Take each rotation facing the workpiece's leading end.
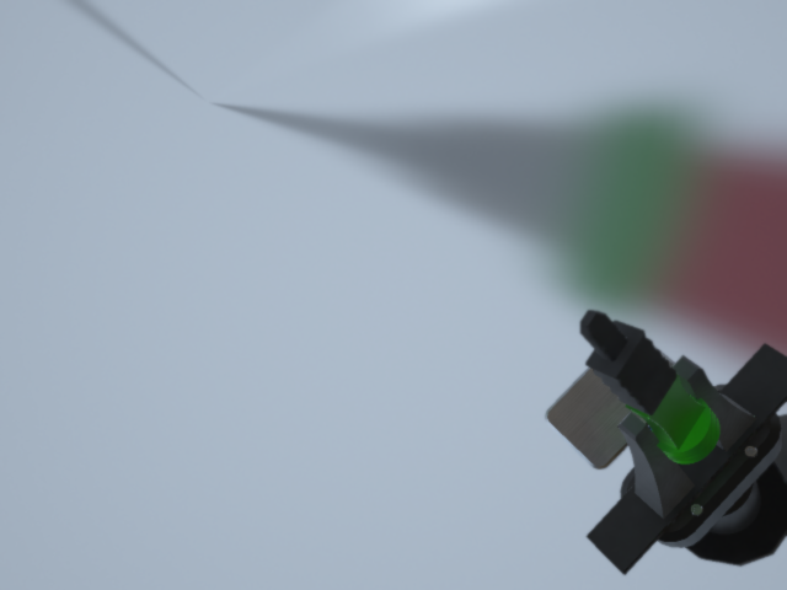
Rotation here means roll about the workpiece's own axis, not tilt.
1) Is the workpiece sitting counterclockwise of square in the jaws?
Yes
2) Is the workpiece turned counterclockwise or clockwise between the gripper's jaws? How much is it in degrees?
11 degrees counterclockwise
